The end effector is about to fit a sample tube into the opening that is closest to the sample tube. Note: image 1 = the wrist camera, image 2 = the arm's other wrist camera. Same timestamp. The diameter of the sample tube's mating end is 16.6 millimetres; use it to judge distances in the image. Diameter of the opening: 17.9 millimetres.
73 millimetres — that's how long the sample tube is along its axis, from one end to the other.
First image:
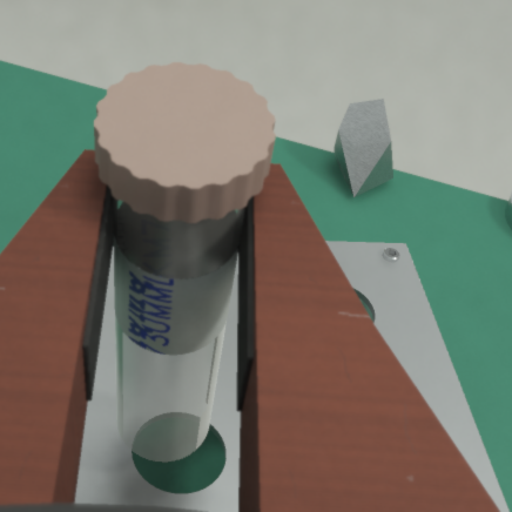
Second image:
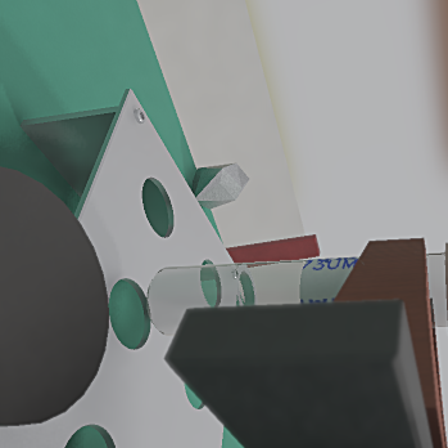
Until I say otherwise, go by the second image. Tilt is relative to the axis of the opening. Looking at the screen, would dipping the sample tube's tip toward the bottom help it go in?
Yes

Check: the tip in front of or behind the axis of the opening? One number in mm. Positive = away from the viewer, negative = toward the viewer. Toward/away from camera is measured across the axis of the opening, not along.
-3.7

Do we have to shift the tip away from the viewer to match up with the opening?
yes

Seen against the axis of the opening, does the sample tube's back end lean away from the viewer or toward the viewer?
toward

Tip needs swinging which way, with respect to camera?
Toward the camera.

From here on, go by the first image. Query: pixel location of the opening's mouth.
[179, 451]

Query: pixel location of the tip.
[163, 419]

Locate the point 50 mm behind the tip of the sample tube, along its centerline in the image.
[176, 246]

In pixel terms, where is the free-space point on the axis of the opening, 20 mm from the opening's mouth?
[189, 382]

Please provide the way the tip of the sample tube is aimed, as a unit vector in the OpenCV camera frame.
[-0.06, 0.66, 0.75]

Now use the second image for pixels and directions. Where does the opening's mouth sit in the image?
[131, 313]

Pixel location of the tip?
[167, 301]

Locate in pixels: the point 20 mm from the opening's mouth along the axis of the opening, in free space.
[211, 301]

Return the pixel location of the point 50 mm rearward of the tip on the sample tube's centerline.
[371, 292]

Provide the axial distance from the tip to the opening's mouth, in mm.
11.0 mm

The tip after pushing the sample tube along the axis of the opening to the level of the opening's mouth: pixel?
[121, 308]

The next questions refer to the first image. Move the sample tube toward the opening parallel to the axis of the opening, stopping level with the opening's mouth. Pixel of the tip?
[158, 456]

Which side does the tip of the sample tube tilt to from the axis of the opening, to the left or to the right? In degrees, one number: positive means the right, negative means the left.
1

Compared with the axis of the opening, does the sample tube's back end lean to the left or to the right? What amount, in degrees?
left, 1°

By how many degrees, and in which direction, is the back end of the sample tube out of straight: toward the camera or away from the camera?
10°, toward the camera

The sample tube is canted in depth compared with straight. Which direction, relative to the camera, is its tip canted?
Away from the camera
